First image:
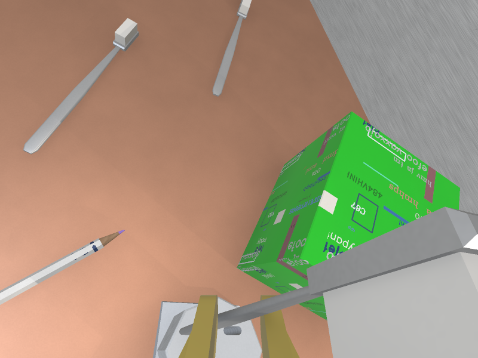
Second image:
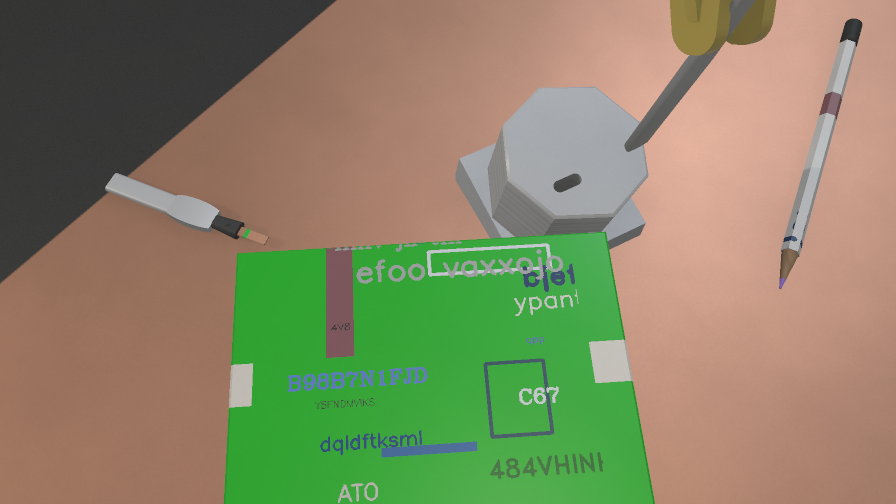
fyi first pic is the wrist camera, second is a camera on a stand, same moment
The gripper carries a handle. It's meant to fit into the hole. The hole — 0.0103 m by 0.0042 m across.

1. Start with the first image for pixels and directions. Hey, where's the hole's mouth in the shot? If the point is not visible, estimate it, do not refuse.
(232, 330)

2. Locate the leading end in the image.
(186, 332)

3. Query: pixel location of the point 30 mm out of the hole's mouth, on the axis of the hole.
(254, 327)

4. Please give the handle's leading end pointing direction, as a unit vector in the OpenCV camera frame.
[-0.36, 0.51, 0.78]

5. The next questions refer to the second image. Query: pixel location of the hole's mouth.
(567, 182)

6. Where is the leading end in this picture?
(632, 147)

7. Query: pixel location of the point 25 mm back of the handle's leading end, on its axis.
(657, 114)

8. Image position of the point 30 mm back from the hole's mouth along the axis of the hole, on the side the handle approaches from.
(591, 143)

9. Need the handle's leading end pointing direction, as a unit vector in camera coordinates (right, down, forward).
[-0.08, 0.28, 0.96]

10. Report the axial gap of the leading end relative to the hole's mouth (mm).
2.7

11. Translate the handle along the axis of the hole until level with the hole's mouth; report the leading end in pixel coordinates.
(630, 150)

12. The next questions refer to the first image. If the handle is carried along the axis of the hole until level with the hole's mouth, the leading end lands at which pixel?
(185, 332)

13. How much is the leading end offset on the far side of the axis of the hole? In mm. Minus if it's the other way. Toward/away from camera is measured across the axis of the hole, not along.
-25.0

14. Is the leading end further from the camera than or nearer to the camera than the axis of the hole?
Nearer

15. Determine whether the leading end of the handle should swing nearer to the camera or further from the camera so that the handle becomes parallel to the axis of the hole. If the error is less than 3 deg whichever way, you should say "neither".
neither

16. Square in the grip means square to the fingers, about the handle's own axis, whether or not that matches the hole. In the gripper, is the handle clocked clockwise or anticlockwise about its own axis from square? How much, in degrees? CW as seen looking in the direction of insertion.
0 deg

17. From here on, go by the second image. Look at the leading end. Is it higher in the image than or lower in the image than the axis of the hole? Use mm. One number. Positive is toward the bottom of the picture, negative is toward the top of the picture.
-12.4

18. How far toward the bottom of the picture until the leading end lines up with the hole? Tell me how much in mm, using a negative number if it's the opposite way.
12.4
